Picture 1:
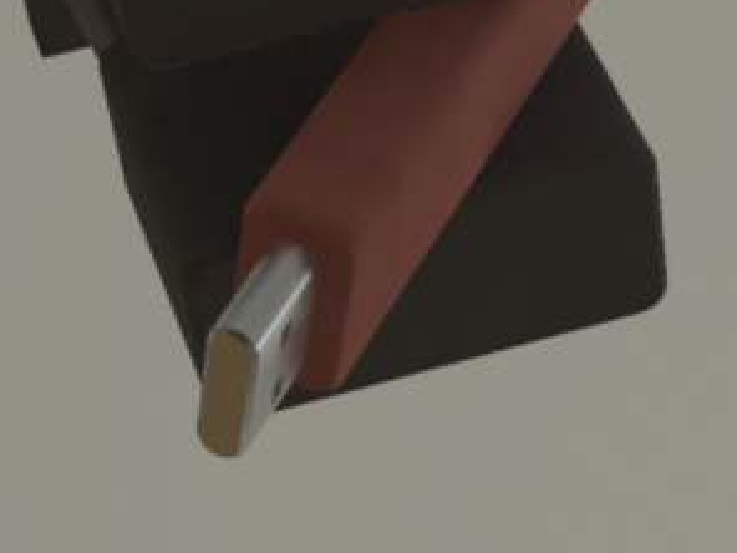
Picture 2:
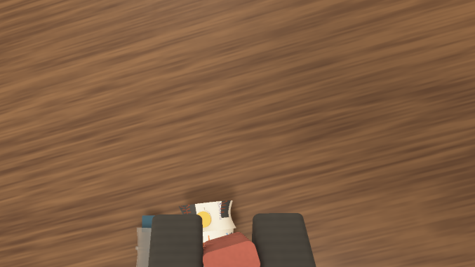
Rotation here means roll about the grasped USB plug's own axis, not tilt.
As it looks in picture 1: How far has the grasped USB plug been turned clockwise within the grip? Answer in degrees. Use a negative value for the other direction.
15
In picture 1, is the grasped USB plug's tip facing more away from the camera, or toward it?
Toward
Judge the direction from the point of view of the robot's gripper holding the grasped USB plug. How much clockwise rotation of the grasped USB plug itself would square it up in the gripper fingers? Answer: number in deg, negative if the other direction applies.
15
